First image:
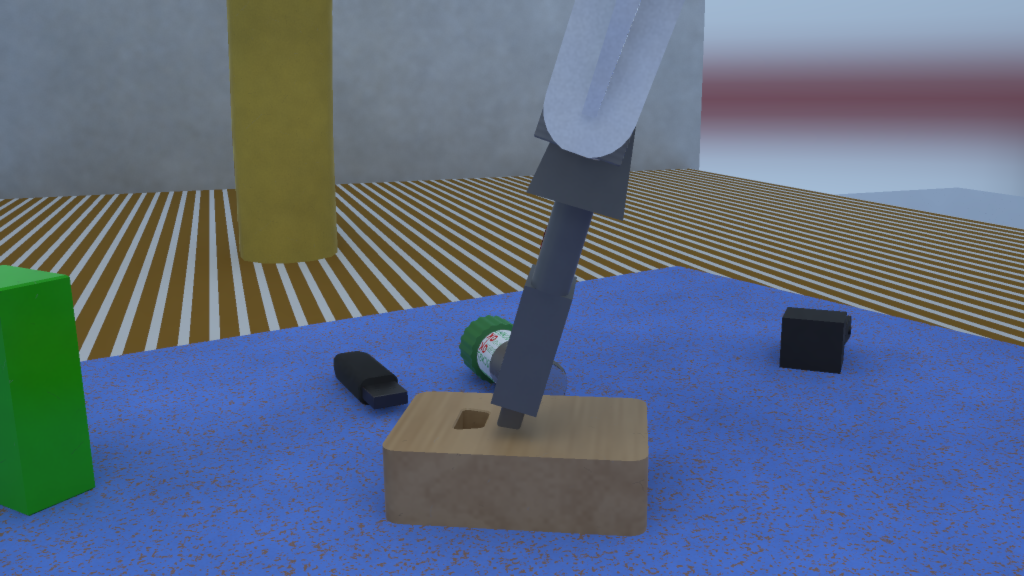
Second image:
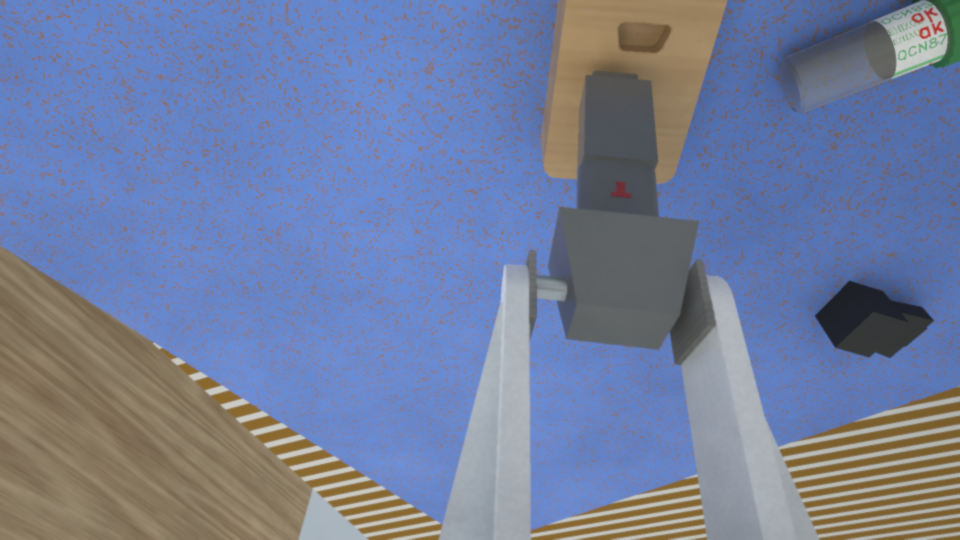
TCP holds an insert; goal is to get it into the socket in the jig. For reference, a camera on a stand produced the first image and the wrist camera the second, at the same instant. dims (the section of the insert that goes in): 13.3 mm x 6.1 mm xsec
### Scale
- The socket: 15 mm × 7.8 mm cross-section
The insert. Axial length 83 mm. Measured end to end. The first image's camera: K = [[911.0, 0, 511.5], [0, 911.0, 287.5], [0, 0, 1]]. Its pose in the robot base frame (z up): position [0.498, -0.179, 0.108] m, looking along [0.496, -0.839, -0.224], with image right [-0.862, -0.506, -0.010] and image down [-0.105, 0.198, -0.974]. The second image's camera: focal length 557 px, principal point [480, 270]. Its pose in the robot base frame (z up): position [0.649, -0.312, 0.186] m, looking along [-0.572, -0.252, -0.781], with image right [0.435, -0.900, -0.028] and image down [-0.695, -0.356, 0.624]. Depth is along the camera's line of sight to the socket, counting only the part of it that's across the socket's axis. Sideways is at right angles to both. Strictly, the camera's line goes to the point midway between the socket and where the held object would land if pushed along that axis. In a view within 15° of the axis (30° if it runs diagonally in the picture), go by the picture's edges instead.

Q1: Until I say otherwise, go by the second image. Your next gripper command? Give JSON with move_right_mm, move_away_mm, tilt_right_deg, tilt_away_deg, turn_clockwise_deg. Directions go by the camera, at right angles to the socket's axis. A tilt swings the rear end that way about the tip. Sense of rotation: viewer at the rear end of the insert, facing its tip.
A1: {"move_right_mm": 12.3, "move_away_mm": -4.6, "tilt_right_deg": 14, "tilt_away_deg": -10, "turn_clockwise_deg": 1}
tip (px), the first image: [510, 417]
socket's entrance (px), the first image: [472, 418]
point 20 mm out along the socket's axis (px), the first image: [470, 346]
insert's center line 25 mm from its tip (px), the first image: [536, 331]
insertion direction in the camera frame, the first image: [0.01, 0.97, 0.22]
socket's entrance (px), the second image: [643, 38]
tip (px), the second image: [613, 80]
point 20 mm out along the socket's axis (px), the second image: [658, 61]
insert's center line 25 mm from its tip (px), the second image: [615, 138]
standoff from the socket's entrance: 3.2 mm
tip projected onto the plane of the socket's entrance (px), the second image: [611, 76]
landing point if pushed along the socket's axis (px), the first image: [510, 429]
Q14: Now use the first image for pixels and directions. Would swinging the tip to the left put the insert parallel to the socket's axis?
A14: no
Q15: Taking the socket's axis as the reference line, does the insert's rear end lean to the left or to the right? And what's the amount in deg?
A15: 15° right
